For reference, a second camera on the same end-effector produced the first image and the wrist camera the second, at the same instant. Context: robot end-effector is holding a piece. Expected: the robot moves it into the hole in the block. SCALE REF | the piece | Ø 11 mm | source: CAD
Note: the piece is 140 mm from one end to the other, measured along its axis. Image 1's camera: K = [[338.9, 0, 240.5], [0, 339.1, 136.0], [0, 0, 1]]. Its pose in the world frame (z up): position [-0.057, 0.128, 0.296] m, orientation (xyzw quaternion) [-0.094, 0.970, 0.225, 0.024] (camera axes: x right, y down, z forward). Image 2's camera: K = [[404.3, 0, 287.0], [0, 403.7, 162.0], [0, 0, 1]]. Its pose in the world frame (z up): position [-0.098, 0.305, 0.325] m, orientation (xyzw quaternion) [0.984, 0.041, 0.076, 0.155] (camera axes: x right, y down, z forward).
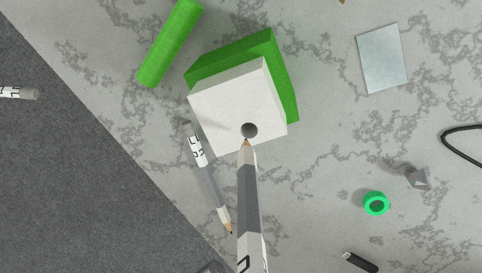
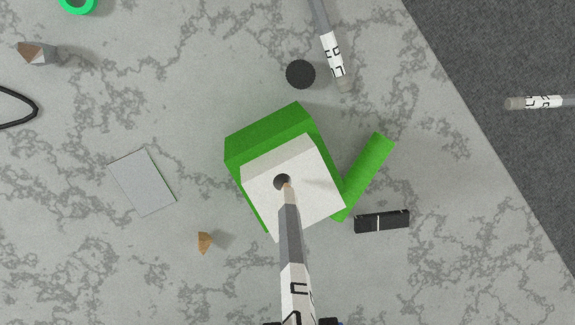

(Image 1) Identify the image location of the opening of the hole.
[249, 130]
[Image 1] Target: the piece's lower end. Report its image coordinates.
[245, 138]
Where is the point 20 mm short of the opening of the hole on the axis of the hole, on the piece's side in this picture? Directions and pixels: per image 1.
[246, 144]
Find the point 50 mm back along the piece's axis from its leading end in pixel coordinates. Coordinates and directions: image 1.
[248, 182]
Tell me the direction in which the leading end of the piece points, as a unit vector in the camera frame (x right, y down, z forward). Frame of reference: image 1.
[-0.01, -0.43, 0.91]
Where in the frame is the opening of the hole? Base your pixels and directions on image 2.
[282, 182]
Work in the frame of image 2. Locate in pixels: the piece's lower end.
[285, 182]
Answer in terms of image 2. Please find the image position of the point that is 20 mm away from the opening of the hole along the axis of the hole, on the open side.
[286, 194]
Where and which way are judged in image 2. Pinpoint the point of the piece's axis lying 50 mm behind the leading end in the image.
[289, 221]
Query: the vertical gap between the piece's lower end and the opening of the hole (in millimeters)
6.9 mm
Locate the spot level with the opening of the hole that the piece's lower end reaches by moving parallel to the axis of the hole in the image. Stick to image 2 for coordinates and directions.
[284, 177]
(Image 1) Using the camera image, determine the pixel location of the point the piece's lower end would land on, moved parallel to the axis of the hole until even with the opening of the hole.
[246, 134]
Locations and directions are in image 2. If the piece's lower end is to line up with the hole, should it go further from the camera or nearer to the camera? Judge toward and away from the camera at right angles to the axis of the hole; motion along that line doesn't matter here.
further
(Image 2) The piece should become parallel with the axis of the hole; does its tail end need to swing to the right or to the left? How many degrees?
right, 6 deg
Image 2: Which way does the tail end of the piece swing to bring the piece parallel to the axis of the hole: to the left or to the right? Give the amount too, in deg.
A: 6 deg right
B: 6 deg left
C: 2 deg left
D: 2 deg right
A
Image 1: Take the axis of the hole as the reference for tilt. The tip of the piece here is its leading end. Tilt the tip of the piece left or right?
Right
